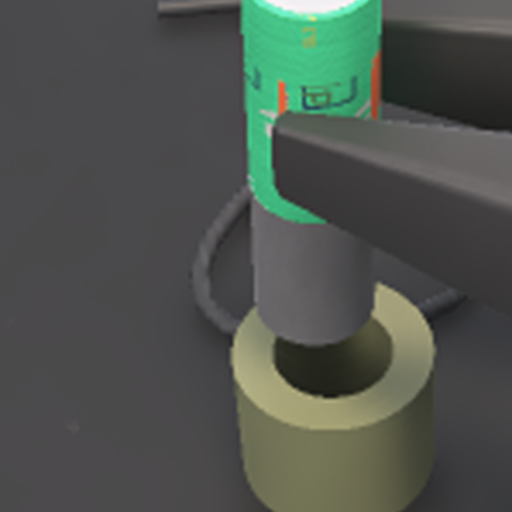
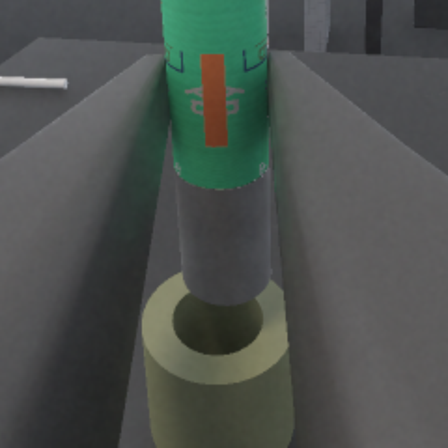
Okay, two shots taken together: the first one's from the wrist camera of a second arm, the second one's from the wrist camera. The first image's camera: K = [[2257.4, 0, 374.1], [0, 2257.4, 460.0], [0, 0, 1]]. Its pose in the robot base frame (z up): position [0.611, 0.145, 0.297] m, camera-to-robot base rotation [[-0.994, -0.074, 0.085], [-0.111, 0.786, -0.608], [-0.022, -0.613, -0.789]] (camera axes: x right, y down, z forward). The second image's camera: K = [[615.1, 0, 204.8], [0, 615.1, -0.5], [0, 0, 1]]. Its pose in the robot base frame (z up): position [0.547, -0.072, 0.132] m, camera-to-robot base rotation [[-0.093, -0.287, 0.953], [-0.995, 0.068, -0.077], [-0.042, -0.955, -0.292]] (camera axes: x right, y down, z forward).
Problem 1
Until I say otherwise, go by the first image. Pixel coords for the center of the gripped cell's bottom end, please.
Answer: (315, 300)
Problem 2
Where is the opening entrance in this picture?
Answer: (332, 351)
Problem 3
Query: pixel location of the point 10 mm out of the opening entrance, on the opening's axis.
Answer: (330, 308)
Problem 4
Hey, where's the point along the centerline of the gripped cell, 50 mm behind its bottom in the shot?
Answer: (312, 55)
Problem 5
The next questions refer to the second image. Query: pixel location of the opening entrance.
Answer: (217, 317)
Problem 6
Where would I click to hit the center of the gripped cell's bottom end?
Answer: (226, 271)
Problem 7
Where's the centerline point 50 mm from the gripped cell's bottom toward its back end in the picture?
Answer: (215, 49)
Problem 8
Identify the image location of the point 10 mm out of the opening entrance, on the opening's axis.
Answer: (215, 277)
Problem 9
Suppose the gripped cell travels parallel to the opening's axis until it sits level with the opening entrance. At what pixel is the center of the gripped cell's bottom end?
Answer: (228, 305)
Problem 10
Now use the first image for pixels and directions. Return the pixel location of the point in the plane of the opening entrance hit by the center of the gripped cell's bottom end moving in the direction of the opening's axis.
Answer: (317, 337)
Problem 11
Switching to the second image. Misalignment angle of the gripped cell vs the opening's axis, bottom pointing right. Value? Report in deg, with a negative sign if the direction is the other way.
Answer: 0.4
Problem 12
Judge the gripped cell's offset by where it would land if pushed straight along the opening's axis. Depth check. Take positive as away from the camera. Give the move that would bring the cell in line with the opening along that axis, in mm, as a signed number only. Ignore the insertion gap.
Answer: -2.9
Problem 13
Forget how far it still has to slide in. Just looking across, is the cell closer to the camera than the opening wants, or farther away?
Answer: farther away
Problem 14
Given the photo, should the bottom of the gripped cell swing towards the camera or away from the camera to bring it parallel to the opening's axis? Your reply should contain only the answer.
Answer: Towards
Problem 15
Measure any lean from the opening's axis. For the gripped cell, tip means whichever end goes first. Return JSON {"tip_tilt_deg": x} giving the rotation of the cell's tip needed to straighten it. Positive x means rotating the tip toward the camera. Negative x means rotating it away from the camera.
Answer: {"tip_tilt_deg": 2.1}
